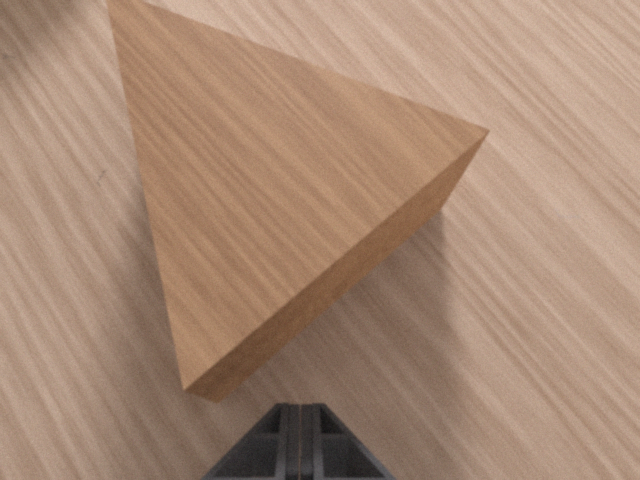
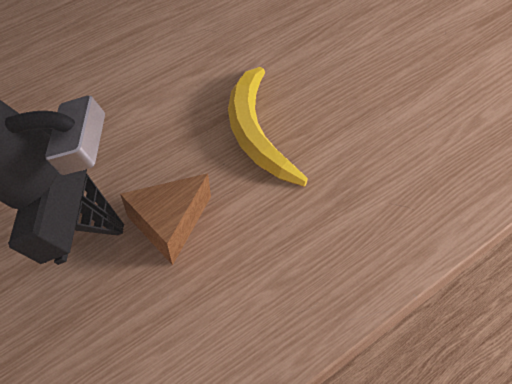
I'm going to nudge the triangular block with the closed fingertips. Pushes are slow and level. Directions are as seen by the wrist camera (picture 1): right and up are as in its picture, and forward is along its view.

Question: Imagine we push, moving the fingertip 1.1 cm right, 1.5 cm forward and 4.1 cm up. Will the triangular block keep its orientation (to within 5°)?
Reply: No.

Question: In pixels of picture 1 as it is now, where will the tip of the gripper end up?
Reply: [347, 232]
